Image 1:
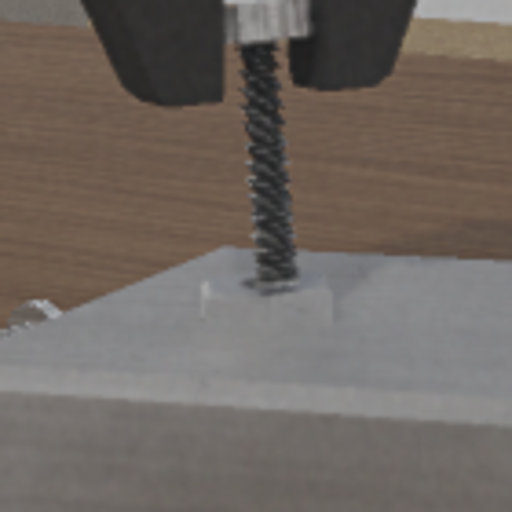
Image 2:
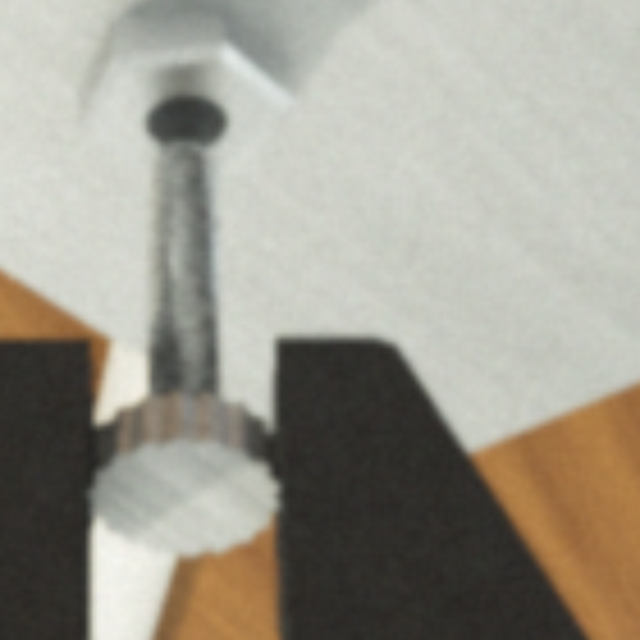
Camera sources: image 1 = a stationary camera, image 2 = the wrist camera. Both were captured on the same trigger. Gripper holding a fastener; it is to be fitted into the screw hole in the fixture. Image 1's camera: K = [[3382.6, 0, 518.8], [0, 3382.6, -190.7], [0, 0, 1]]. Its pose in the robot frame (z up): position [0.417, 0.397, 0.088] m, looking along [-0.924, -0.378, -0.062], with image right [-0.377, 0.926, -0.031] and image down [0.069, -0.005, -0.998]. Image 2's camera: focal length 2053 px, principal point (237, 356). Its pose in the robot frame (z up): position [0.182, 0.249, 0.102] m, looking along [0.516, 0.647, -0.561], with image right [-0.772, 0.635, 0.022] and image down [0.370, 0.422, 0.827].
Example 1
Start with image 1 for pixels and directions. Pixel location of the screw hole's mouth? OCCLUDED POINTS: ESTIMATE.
(265, 282)

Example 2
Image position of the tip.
(278, 284)

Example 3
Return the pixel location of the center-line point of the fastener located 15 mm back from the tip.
(257, 49)

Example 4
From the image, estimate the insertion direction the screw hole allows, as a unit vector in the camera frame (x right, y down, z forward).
[0.03, 1.00, 0.06]

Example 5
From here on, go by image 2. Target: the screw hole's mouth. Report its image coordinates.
(186, 123)

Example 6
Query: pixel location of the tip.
(183, 165)

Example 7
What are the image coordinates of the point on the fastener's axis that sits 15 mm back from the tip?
(184, 437)

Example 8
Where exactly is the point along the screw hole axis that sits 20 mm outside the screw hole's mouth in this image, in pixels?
(191, 539)

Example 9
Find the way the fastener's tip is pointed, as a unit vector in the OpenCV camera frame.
[-0.02, -0.76, 0.65]

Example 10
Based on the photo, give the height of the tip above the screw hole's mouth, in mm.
0.3 mm

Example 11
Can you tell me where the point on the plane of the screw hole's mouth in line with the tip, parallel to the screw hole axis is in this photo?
(183, 159)

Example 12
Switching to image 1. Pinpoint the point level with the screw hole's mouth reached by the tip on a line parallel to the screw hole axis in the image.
(278, 289)

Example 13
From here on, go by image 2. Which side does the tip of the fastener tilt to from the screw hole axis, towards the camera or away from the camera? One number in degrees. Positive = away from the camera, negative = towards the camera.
+6.8

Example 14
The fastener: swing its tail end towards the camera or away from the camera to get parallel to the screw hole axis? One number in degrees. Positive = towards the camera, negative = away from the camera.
-6.8

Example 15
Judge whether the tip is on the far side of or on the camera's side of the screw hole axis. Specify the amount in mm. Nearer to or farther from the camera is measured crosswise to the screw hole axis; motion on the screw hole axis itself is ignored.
far side, 2.4 mm

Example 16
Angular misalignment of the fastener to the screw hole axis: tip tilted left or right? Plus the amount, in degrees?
right, 0.3°

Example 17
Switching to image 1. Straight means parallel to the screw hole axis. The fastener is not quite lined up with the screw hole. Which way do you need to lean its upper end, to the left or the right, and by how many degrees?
To the right, 2.9°

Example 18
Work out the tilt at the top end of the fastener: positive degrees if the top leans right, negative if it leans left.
-2.9°
